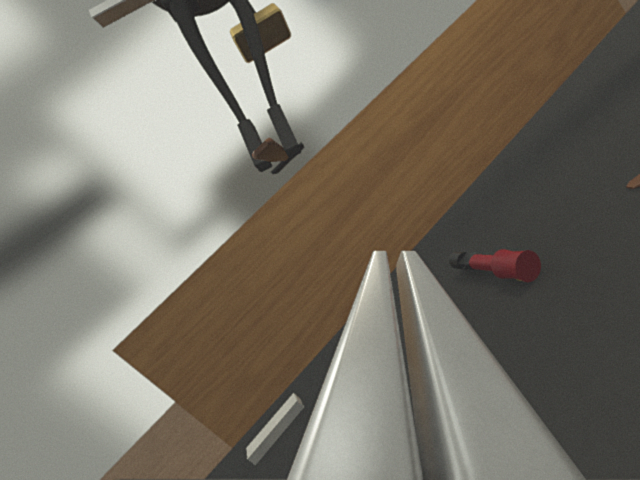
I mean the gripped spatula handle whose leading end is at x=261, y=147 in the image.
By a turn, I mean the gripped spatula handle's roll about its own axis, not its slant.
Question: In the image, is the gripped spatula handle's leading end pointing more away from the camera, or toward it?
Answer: toward
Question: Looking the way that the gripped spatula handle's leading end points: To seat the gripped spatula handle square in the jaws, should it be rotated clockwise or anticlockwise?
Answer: anticlockwise
